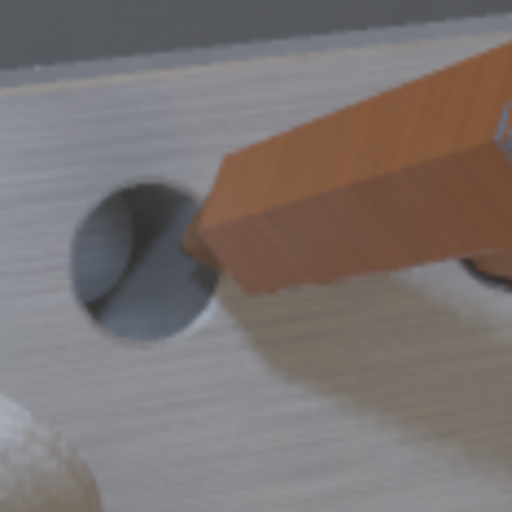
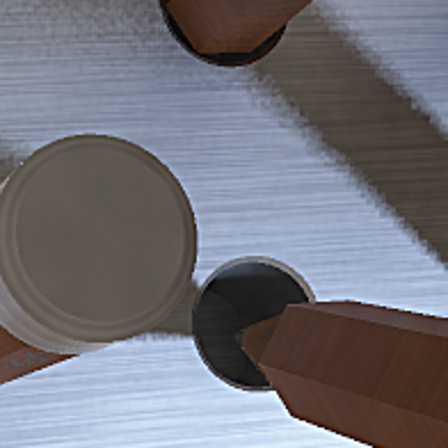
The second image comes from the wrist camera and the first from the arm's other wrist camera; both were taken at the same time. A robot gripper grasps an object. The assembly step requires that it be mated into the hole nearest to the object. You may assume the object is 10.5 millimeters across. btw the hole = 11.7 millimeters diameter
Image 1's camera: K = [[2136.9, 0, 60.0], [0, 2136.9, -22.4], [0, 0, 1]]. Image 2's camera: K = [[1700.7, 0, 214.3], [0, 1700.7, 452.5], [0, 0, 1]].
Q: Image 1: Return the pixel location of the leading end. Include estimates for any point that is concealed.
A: [184, 245]

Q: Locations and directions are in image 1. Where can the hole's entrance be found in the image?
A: [149, 262]

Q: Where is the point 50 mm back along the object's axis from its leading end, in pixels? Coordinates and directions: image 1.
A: [473, 162]

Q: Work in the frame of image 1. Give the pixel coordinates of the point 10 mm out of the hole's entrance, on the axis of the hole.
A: [196, 277]

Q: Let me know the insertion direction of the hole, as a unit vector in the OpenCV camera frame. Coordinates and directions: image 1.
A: [-0.28, 0.02, 0.96]

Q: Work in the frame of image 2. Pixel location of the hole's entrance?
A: [257, 324]

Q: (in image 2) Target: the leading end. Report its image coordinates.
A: [240, 336]

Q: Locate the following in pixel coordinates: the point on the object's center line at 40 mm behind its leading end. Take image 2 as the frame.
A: [431, 389]

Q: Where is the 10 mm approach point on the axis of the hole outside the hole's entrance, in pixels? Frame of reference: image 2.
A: [292, 312]

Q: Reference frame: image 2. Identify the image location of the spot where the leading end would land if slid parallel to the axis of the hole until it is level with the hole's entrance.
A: [234, 337]

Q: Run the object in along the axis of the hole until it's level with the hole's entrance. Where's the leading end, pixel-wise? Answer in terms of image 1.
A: [177, 243]

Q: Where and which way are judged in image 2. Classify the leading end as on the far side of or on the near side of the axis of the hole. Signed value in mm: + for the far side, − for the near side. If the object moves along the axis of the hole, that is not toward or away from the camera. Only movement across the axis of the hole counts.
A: -2.5

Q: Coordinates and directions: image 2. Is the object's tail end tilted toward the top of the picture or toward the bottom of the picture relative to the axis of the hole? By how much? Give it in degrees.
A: Down, 11°

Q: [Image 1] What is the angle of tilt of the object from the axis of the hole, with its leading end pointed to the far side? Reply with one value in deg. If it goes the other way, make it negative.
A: 5

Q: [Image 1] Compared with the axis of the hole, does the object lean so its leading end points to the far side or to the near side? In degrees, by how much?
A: Far side, 5°

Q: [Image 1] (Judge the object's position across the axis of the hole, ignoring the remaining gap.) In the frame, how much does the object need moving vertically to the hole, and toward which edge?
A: 1.9 mm, toward the bottom edge
